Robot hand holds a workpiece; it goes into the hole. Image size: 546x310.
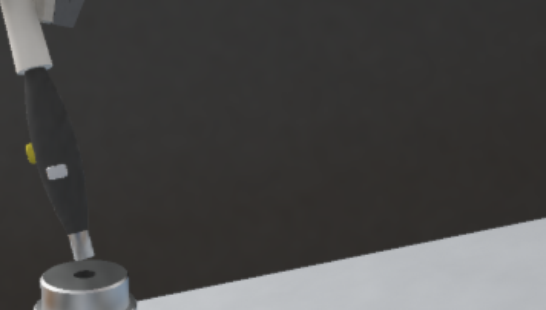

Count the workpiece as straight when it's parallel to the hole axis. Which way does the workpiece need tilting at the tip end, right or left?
Left
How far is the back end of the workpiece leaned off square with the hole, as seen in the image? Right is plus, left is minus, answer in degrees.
-12°
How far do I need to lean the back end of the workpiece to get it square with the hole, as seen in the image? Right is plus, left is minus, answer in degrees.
12°
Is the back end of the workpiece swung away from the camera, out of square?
Yes
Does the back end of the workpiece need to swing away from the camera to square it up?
No
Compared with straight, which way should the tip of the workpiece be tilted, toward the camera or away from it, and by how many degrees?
Away from the camera, 14°
